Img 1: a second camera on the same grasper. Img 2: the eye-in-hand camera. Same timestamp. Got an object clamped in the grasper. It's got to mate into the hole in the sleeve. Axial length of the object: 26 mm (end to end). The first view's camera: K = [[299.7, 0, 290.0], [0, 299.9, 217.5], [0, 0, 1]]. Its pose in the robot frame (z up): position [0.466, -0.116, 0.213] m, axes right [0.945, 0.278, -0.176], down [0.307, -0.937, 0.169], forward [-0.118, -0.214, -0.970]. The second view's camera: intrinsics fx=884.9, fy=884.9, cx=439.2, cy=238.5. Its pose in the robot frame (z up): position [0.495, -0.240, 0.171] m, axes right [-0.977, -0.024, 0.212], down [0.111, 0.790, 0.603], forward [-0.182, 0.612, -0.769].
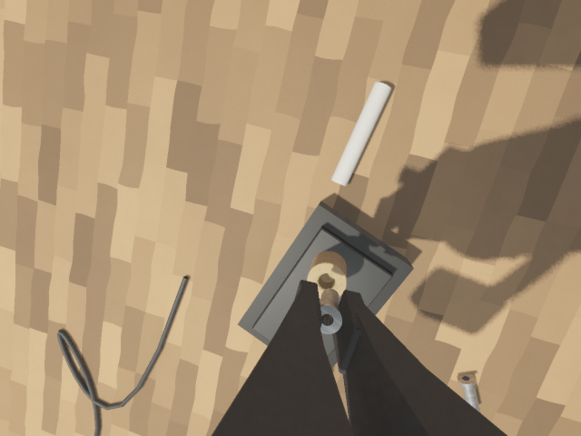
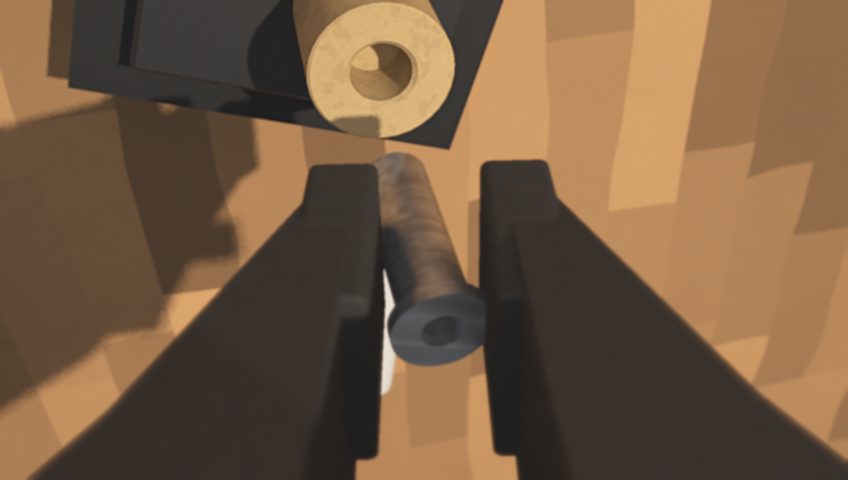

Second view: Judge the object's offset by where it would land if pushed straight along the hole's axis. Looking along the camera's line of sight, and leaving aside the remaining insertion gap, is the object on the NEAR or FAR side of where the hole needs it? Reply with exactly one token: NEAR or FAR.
FAR

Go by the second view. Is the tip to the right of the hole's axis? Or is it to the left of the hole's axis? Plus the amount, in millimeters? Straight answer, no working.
3 mm left

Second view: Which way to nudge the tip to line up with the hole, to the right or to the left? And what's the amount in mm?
3 mm right

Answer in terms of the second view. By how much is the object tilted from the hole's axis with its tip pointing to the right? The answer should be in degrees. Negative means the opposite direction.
0

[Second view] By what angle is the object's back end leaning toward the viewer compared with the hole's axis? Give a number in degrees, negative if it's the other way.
-5

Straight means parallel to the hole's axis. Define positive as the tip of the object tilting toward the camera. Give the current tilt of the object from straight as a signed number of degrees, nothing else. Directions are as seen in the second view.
5
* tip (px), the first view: (330, 297)
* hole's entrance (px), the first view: (326, 282)
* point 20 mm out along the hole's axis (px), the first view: (324, 297)
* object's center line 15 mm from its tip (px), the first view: (328, 308)
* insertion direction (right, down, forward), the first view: [0.18, -0.17, 0.97]
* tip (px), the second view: (393, 178)
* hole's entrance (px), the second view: (382, 74)
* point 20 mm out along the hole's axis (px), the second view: (407, 145)
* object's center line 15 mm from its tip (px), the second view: (419, 258)
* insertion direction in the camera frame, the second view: [-0.21, -0.60, 0.77]
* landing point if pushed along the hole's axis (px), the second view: (366, 92)
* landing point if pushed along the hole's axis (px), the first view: (332, 279)

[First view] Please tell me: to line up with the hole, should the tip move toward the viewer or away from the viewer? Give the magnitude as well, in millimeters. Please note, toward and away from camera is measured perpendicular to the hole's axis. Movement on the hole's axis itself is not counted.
2 mm away
